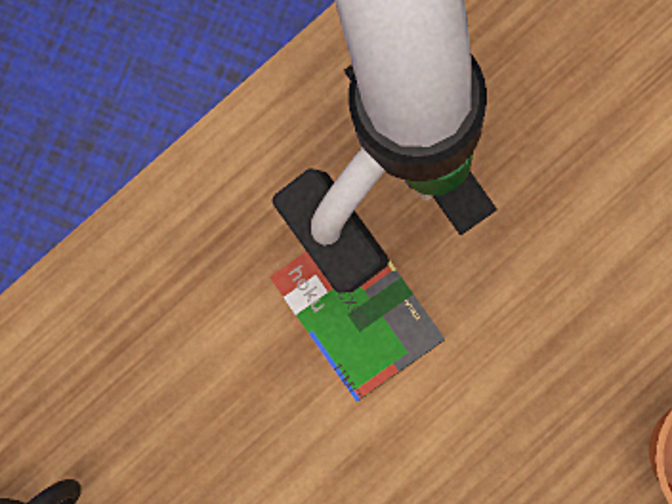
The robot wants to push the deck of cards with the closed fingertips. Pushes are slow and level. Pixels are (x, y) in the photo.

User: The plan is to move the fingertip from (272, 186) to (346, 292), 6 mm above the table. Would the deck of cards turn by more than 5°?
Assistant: No.
